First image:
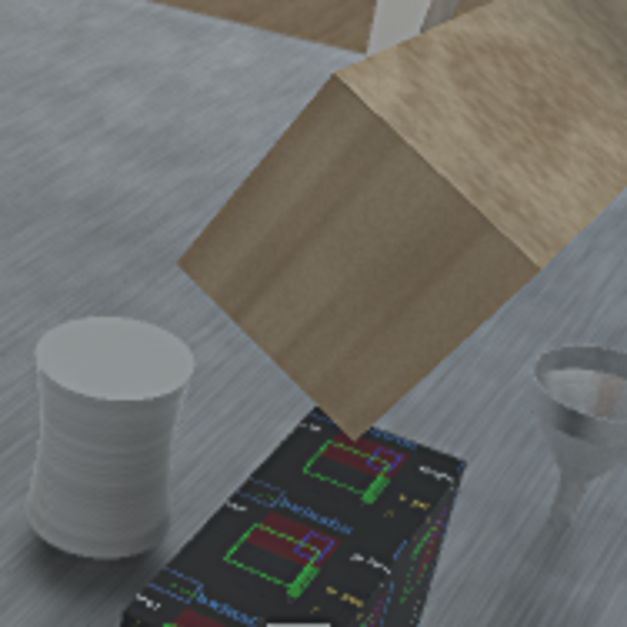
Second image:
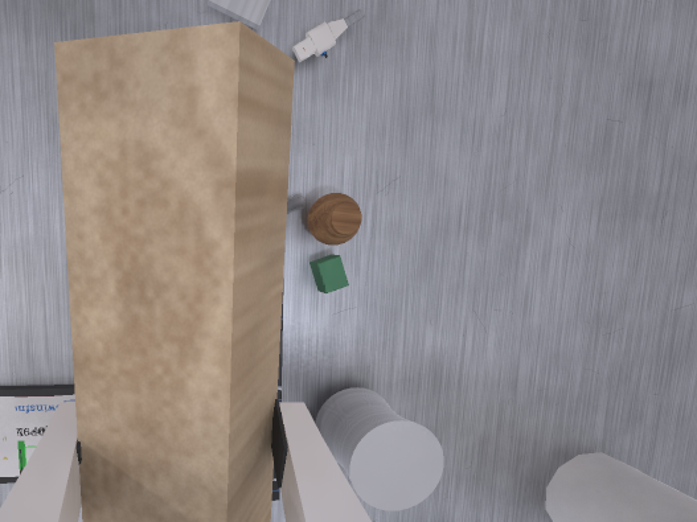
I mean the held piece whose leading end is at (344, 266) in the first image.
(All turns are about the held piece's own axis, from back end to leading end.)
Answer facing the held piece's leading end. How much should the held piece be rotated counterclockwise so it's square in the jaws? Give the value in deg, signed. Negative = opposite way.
25
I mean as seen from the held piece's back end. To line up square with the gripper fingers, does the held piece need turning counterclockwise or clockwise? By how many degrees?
25° clockwise
